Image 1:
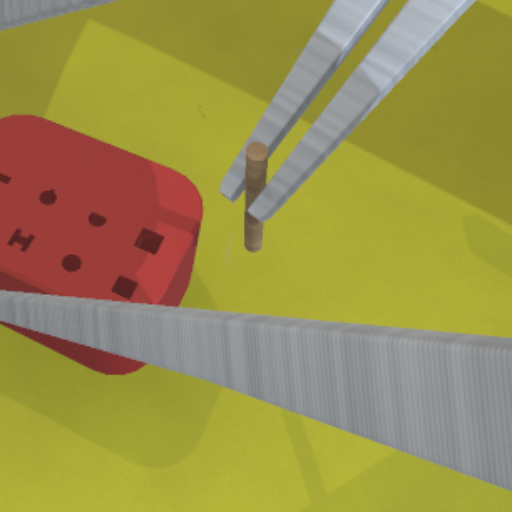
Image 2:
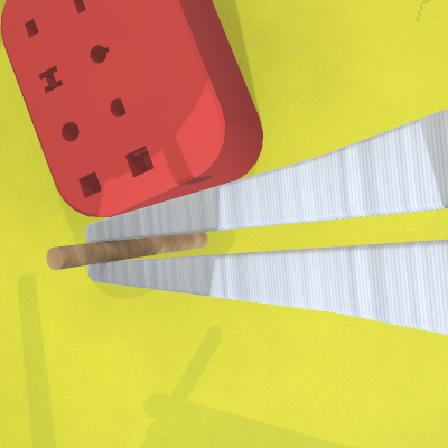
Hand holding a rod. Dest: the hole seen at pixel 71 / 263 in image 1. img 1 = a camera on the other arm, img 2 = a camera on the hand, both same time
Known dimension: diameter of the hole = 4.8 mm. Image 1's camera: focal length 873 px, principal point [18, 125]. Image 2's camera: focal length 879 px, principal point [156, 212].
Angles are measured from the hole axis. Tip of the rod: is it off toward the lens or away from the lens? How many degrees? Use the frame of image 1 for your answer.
Away from the lens, 11°
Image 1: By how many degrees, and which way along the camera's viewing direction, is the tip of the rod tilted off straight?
11° away from the camera
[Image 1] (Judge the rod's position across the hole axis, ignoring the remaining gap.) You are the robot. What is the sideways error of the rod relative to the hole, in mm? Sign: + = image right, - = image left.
+41 mm
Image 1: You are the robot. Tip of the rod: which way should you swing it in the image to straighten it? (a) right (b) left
b
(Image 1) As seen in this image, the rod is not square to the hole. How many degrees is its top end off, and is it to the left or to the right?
7 degrees, to the left
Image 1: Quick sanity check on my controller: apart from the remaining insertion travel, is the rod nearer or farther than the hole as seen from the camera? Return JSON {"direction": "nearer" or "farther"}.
{"direction": "farther"}
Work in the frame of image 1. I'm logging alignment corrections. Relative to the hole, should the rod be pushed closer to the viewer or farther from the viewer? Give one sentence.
It should be pushed closer to the viewer.
